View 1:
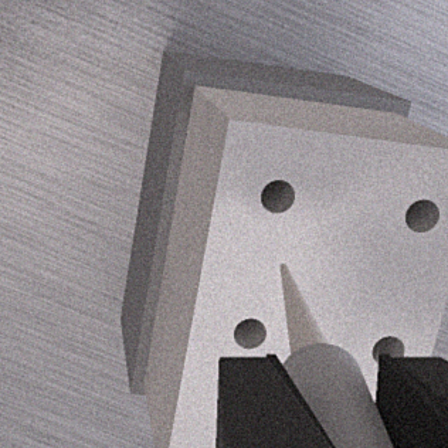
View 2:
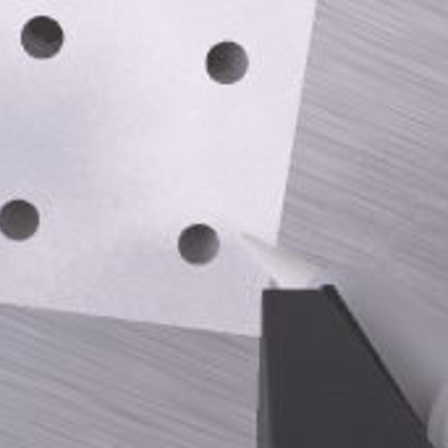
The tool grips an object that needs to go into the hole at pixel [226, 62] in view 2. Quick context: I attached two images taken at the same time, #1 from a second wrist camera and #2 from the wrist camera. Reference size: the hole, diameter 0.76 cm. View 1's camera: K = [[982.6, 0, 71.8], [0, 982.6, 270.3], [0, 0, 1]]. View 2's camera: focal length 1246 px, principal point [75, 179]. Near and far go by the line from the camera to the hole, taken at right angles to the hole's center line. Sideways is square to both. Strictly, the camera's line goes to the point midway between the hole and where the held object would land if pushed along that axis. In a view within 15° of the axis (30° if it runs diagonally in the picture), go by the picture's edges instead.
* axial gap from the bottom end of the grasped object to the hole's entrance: 28.1 mm

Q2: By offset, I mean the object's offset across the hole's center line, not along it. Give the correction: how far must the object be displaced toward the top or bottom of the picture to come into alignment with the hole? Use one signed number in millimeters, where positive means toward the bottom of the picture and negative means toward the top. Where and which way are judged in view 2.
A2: -24.8 mm

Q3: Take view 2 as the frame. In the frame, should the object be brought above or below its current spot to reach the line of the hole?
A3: Above
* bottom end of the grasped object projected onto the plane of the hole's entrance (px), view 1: [257, 229]
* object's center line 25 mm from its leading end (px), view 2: [285, 269]
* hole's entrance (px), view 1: [250, 333]
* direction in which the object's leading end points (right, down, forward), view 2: [-0.10, -0.13, 0.99]
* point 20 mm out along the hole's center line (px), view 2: [241, 72]
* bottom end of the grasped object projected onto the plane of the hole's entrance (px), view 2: [222, 203]
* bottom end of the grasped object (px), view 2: [243, 236]

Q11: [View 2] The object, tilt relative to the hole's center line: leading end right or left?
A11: left

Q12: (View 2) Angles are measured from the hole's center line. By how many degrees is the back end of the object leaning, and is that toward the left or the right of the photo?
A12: 6°, toward the right.

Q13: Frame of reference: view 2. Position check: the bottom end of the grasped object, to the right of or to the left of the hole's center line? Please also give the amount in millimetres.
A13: left, 0.3 mm
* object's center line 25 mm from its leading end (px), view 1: [298, 314]
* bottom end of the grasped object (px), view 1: [283, 266]

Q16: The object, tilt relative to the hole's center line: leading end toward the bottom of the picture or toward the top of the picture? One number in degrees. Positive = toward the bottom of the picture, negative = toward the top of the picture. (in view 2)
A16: 2

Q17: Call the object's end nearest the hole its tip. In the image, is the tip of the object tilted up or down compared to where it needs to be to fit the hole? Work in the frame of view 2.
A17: down
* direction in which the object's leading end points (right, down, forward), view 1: [0.10, -0.33, 0.94]
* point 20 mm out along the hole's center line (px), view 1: [266, 368]

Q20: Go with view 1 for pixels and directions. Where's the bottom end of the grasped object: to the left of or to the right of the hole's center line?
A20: right
